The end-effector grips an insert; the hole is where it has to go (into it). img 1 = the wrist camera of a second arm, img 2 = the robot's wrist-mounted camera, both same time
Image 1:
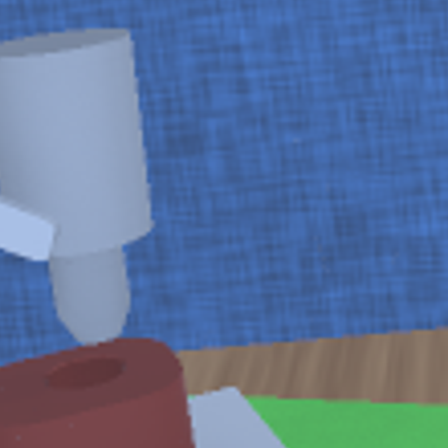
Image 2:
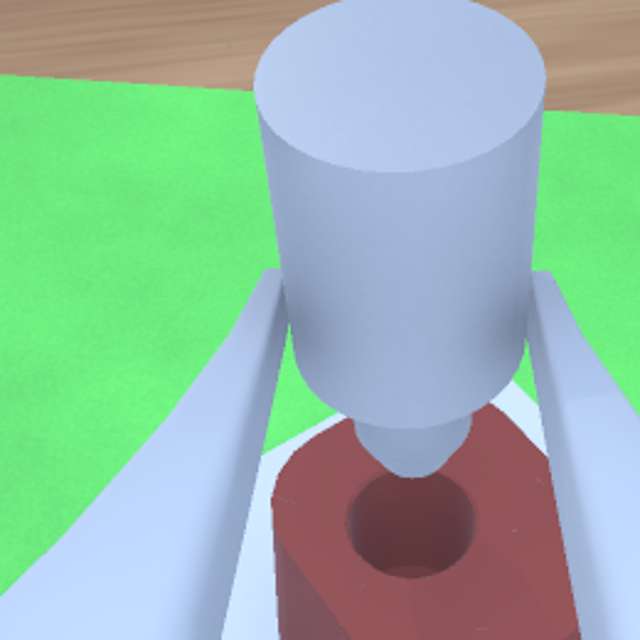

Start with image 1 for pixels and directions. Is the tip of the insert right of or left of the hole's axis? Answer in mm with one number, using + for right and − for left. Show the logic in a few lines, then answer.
Lower end at [98, 336], hole at [85, 371]
Gap along the axis ≈ 6.2 mm
Pushed straight in, it lands at [105, 372]
Its miss has a component of 19.5 px right
Scale that way ≈ 6.42 px/mm
Offset = 19.5 / 6.42 = 3.0 mm
Answer: 3.0

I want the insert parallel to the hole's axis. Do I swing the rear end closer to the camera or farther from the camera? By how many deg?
2° closer

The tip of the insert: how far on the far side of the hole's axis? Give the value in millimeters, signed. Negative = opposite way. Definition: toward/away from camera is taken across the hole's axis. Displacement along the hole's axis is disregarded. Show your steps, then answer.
Image 1: lower end at [98, 336], hole at [85, 371]
Image 2: lower end at [414, 448], hole at [412, 518]
Let g be the gap along the axis, d the offset away from image 1's camera, and s the offset to the right in image 1
s ≈ 3.0 mm
In image 1 it looks 5.1 mm out along the axis: 0.93 g + 0.36 d = 5.1
In image 2 it looks 0.0 mm across the axis (right is positive): -0.88 d - 0.48 s = 0.0
Solving: g = 6.1 mm, d = -1.6 mm
Answer: -1.6
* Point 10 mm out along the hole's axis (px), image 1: [74, 313]
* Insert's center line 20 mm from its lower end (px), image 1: [78, 213]
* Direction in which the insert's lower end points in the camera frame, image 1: [0.12, 0.97, 0.22]
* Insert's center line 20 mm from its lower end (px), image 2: [408, 306]
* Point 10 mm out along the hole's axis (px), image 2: [413, 452]
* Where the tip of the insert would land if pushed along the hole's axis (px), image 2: [413, 489]
